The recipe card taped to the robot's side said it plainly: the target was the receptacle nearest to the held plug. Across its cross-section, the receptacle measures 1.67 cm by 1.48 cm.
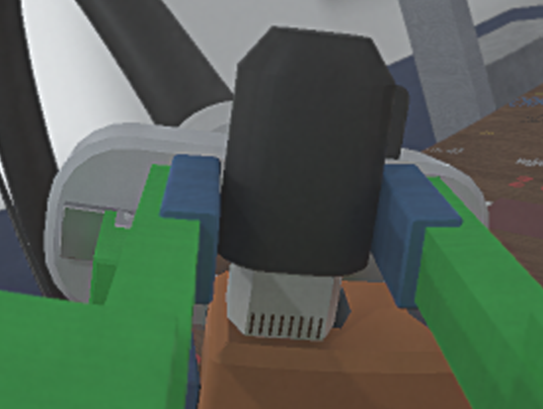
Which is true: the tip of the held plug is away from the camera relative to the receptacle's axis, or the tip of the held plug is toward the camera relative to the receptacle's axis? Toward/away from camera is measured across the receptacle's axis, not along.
Toward

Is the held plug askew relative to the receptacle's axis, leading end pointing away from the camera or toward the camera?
Toward

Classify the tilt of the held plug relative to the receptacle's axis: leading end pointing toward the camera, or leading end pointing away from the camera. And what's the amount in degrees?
Toward, 4°

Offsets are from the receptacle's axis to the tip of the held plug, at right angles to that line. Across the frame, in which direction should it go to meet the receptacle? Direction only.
right

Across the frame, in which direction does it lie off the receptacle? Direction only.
left

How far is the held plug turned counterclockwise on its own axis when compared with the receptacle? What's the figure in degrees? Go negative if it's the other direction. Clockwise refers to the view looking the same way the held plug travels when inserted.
0
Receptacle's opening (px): [299, 304]
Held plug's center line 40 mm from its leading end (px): [317, 66]
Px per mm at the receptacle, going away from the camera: 2.7
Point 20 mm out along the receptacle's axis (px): [318, 192]
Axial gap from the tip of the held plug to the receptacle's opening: 0.7 mm
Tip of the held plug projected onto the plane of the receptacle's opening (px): [279, 322]
